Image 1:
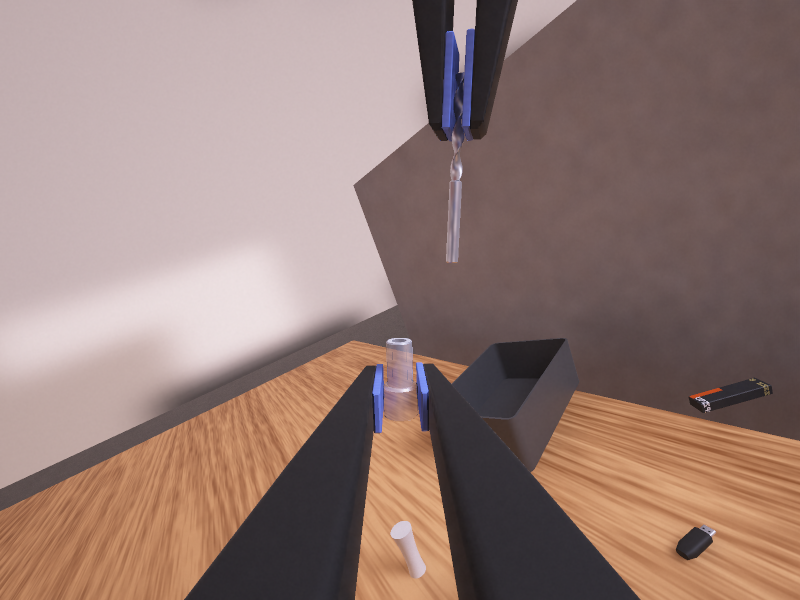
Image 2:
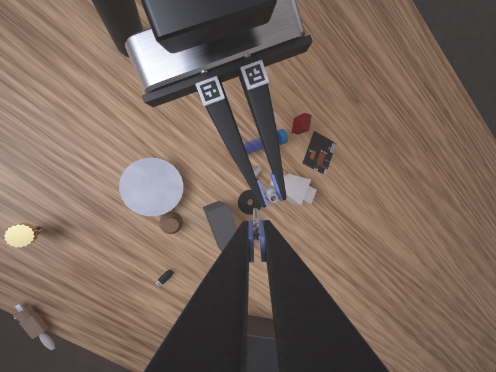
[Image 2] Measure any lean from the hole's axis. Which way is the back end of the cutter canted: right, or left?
It's canted left.
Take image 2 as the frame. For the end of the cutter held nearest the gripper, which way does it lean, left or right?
left
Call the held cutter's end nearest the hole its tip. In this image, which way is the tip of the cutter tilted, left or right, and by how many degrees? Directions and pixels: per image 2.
Right, 3 degrees
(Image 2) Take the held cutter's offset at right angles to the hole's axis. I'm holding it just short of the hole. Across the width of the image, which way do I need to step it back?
To the right.
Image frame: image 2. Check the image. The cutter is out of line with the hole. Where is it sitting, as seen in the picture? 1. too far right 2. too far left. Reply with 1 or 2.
2
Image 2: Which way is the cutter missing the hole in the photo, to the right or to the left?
It's missing it to the left.
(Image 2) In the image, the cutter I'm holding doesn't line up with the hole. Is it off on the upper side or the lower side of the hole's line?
lower
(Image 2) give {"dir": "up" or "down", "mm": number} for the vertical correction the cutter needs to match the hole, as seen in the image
{"dir": "up", "mm": 3.0}
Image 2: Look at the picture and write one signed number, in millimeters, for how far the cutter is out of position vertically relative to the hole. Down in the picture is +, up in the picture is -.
+3.0 mm
